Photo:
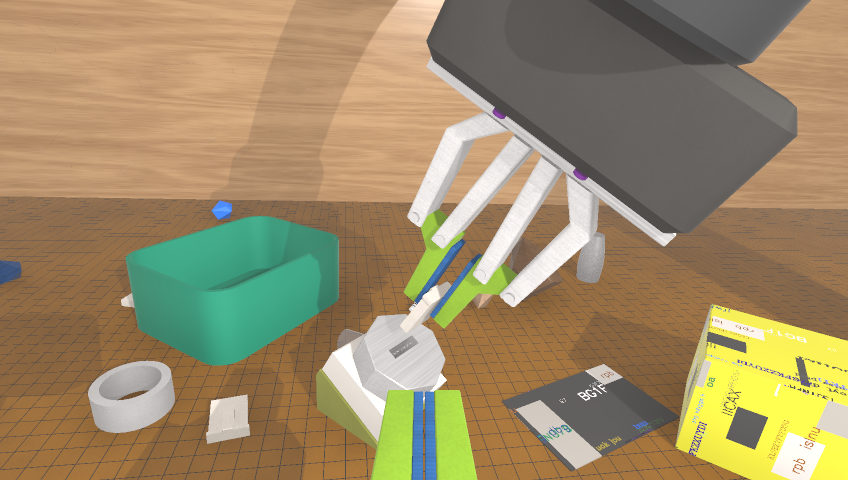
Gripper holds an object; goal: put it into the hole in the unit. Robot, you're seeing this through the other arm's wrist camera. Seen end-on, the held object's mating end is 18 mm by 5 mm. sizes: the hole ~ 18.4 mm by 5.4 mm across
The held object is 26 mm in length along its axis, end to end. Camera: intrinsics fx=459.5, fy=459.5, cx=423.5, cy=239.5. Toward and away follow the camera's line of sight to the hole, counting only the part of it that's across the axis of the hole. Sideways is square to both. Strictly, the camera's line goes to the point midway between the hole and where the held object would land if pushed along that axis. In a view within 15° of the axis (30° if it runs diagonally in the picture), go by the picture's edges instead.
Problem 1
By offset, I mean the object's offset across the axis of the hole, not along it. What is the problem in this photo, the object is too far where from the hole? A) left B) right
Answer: A
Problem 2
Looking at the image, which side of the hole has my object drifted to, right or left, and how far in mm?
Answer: Left, 3 mm
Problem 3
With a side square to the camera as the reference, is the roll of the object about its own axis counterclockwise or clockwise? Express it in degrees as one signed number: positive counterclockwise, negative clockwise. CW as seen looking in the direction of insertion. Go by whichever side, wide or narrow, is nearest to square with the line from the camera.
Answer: -12
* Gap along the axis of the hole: 12 mm
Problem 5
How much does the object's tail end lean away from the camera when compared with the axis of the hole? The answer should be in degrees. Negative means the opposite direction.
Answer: 1
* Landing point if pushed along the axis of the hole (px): x=403, y=336
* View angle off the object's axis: 47 deg
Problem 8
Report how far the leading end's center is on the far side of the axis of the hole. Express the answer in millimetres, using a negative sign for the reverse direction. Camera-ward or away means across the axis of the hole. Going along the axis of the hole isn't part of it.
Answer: 5
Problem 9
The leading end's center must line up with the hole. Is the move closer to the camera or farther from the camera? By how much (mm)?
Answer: 5 mm closer
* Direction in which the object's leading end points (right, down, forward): [-0.49, 0.66, 0.56]
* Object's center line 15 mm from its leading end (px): x=428, y=305
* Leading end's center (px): x=413, y=322
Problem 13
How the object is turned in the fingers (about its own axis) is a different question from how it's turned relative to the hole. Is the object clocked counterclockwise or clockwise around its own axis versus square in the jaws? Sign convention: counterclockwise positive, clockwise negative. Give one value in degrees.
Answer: -7
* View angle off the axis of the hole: 43 deg
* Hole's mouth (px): x=404, y=346
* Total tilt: 3 deg
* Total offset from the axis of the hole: 6 mm
